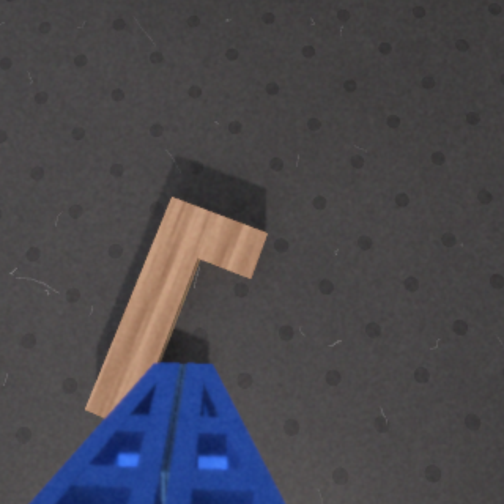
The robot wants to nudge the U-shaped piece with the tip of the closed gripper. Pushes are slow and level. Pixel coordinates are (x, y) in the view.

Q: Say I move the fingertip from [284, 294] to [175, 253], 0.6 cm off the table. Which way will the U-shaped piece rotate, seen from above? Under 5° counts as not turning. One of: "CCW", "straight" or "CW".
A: CCW
